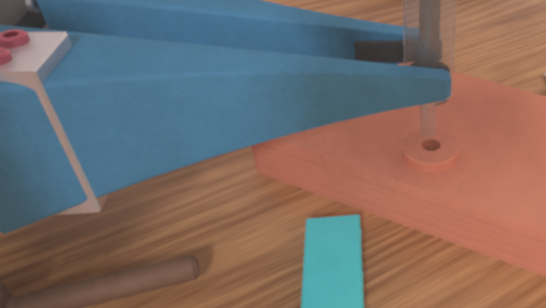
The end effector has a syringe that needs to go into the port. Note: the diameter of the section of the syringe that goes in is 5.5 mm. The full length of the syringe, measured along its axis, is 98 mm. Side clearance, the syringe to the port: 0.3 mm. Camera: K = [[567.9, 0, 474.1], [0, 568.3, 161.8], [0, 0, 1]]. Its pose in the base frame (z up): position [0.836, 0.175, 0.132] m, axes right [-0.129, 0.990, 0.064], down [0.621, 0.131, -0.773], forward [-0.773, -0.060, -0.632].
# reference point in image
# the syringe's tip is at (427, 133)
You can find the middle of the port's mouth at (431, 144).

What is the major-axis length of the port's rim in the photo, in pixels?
19 px
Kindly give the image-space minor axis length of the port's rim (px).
12 px
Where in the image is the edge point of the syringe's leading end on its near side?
(427, 137)
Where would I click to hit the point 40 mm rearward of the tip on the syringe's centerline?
(429, 13)
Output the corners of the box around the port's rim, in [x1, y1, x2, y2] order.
[421, 139, 440, 150]
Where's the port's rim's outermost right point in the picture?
(440, 145)
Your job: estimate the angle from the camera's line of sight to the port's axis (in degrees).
52 degrees
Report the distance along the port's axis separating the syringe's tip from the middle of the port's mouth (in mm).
5 mm
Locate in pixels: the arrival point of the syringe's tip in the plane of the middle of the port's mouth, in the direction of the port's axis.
(427, 145)
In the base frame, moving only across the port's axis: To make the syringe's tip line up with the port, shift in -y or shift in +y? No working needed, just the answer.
+y
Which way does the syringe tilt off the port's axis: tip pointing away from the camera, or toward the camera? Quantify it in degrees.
away, 1 degree
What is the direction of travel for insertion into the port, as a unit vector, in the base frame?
[0.00, 0.00, -1.00]
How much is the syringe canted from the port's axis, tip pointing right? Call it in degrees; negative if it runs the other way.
0
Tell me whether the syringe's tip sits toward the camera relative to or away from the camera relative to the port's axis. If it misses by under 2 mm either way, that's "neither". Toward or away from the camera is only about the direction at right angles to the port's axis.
neither
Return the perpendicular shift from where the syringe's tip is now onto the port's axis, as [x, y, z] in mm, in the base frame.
[-0.4, 1.1, 0.0]
